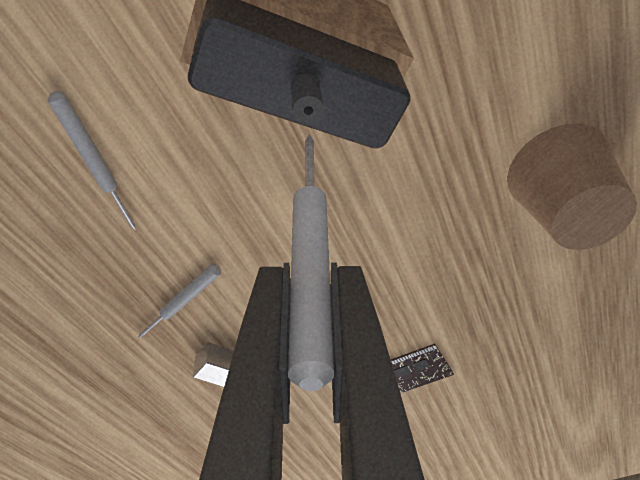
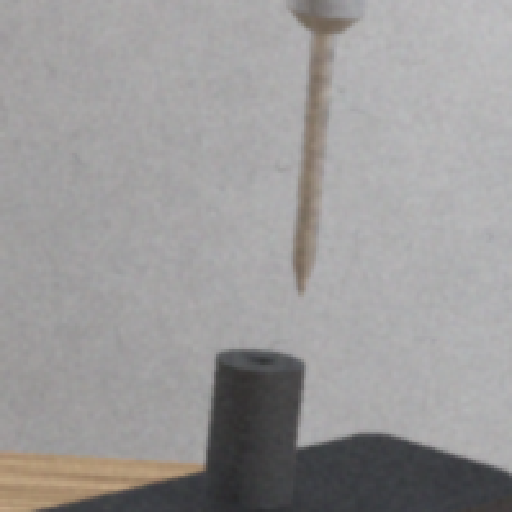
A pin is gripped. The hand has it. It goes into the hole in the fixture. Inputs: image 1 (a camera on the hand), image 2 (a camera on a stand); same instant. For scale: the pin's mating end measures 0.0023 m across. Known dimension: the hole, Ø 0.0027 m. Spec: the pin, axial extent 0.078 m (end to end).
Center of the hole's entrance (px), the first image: (308, 110)
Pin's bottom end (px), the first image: (309, 134)
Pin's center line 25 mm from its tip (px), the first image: (309, 190)
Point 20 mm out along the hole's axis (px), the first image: (313, 150)
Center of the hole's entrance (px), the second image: (260, 360)
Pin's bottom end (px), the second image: (300, 296)
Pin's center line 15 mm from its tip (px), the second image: (313, 146)
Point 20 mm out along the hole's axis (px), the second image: (281, 160)
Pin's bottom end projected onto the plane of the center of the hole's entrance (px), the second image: (293, 366)
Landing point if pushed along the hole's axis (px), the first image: (307, 121)
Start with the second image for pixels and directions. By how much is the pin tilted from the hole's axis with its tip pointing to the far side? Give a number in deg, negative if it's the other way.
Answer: 3
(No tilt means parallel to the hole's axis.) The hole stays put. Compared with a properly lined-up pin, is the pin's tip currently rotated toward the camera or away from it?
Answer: The tip is rotated 3° away from the camera.
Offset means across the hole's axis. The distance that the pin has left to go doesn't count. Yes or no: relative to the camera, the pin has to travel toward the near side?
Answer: No
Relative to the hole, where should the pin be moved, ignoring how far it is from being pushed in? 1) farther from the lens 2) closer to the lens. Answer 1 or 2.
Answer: 1
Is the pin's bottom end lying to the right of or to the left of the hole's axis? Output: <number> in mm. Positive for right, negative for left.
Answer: 3
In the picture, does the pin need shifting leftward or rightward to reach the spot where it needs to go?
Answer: It needs shifting leftward.
